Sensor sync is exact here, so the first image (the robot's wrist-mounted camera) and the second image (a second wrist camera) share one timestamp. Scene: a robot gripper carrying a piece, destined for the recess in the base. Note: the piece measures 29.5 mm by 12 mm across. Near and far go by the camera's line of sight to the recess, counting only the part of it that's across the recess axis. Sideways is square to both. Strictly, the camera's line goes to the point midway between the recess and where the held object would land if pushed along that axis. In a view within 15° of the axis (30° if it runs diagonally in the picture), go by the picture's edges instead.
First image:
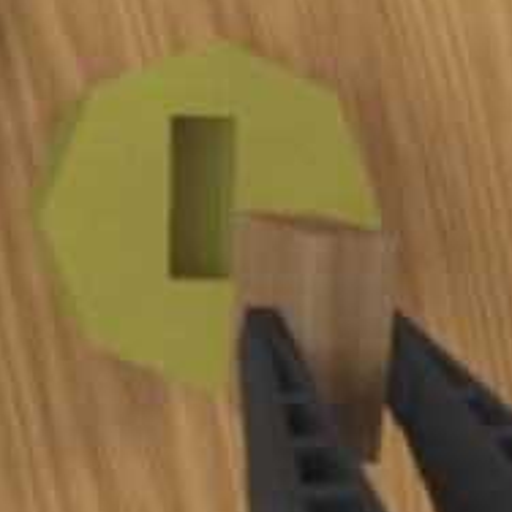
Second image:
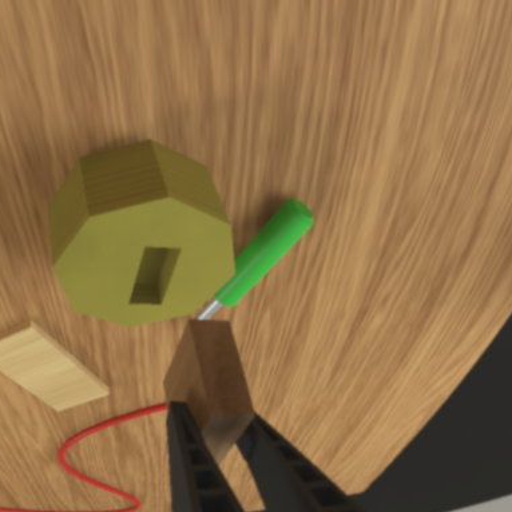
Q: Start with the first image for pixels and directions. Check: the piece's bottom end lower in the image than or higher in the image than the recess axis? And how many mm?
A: lower, 16.3 mm
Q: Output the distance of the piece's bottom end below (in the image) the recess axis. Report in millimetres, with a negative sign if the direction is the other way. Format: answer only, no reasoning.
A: 16.3
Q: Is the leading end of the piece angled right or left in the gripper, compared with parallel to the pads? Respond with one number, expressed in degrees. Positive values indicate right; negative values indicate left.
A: -1
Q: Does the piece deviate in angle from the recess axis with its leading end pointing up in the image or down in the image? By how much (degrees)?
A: up, 4°
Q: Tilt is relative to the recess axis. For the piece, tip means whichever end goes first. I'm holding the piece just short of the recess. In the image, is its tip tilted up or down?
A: Up
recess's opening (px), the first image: (203, 197)
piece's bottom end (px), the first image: (268, 310)
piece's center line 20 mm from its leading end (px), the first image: (317, 337)
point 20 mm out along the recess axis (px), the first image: (234, 199)
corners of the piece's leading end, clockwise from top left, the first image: (234, 211), (309, 212), (298, 404), (224, 406)
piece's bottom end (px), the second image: (194, 352)
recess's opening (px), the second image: (153, 277)
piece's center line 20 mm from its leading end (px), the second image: (207, 411)
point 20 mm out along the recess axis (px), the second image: (163, 322)
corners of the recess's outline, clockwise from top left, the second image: (144, 246), (181, 248), (161, 304), (128, 303)
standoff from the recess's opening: 42.9 mm
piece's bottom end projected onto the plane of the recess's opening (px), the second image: (168, 245)
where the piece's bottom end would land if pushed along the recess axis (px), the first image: (195, 285)
